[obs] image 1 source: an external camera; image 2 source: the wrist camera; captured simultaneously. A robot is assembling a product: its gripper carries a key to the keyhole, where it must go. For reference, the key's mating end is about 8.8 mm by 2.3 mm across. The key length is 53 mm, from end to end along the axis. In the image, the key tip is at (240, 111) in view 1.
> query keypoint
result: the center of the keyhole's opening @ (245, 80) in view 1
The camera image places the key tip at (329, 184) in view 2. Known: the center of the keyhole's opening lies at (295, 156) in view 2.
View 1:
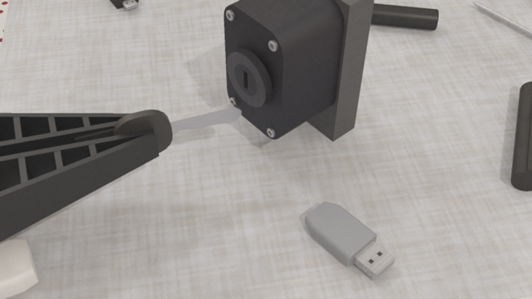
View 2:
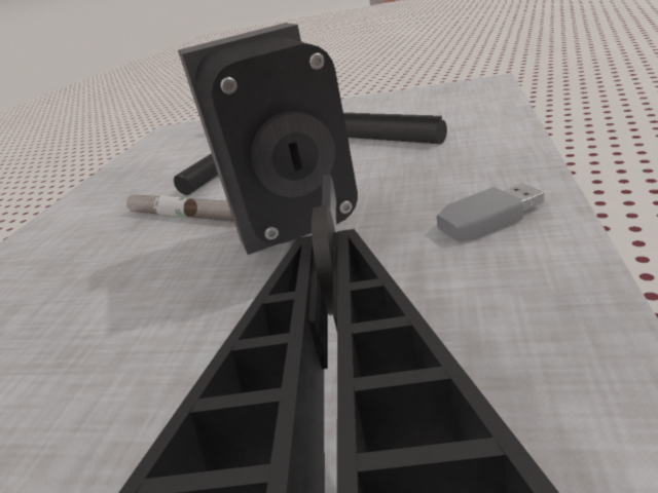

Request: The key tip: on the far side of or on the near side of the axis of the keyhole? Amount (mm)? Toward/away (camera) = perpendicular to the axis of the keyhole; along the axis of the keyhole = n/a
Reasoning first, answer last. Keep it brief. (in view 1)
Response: View 1: tip at (240, 111), keyhole at (245, 80)
View 2: tip at (329, 184), keyhole at (295, 156)
Let g be the gap along the axis, d the offset away from view 1's camera, and s the offset downward in view 1
s ≈ 10.3 mm
In view 1 it looks 8.2 mm out along the axis: 0.88 g + 0.48 d - 0.01 s = 8.2
In view 2 it looks -0.7 mm across the axis (down is positive): 0.96 d - 0.27 s = -0.7
Solving: g = 8.3 mm, d = 2.2 mm
Final answer: far side, 2.2 mm

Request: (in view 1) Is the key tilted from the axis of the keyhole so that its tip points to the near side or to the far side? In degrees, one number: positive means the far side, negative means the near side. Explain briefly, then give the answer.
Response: If it were straight, the key would be seen about 63° from end-on
It's seen about 78° from end-on
Its back end leans 78 - 63 = 15° to the far side, so its tip points to the near side
Final answer: -15

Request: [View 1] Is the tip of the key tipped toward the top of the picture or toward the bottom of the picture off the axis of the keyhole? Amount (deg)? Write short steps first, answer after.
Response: Tip at (240, 111)
30 mm back along its center line: (171, 127)
If it were straight, that would be at (182, 144)
The difference has a component of 19.6 px toward the top of the picture
At about 2.46 px/mm, that's 19.6 / 2.46 = 8.0 mm
Its back end leans asin(8.0 / 30) = 15° that way, so its tip points toward the bottom of the picture
Final answer: down, 15 degrees
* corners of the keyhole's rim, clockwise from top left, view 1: (243, 70), (247, 73), (247, 89), (243, 86)
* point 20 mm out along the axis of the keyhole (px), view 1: (208, 100)
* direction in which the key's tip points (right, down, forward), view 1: [0.94, -0.25, 0.23]
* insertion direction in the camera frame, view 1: [0.76, -0.47, 0.46]
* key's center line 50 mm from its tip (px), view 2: (329, 281)
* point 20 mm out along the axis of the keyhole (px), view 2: (317, 176)
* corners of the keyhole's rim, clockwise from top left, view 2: (288, 143), (296, 141), (303, 169), (295, 172)
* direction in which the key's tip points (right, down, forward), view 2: [0.00, -0.52, 0.85]
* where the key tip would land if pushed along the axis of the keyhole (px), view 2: (320, 176)
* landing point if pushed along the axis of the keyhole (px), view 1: (255, 102)
